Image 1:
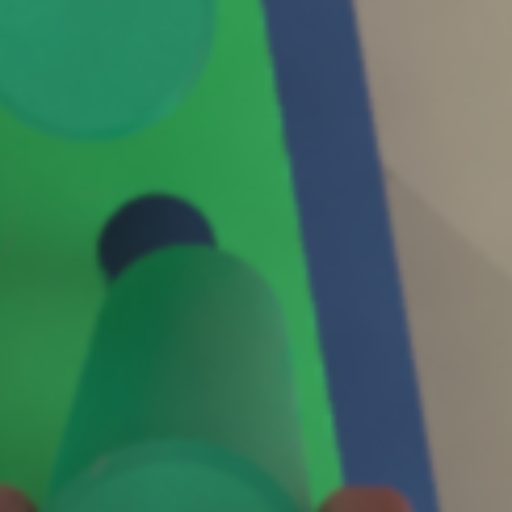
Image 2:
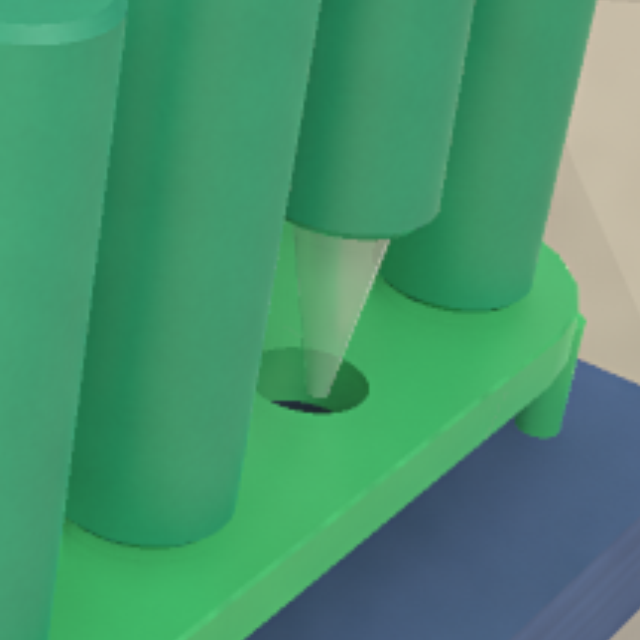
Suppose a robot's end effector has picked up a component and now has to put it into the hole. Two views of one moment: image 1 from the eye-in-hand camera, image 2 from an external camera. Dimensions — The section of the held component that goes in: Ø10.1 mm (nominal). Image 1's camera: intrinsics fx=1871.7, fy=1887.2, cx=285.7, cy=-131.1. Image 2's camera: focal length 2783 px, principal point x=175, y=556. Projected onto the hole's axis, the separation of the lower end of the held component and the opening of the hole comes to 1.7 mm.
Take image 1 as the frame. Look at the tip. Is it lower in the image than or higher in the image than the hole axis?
lower
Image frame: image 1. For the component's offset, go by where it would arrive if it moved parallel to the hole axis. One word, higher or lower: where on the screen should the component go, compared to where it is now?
higher
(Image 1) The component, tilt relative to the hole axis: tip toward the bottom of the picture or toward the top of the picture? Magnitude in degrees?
1° down
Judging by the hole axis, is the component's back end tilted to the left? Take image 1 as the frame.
yes
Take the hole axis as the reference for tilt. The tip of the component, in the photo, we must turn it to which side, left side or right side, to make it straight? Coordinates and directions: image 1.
left
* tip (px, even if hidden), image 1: x=194, y=290
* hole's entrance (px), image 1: x=156, y=254
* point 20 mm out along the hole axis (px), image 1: x=158, y=304
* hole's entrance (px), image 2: x=307, y=380
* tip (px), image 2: x=317, y=392
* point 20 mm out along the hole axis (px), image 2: x=340, y=193
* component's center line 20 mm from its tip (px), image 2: x=346, y=197
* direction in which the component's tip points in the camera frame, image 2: [-0.11, 0.84, 0.53]
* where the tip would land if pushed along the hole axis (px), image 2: x=314, y=407
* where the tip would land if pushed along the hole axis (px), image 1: x=194, y=286
